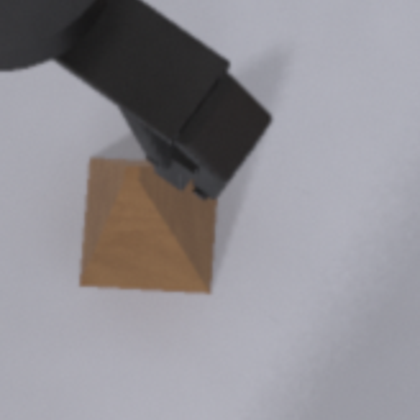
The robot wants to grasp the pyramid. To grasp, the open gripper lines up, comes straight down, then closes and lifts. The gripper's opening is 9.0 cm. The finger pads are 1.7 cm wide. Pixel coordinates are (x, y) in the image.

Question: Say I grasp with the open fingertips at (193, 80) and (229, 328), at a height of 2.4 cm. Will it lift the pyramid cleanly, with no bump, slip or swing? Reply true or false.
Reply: false
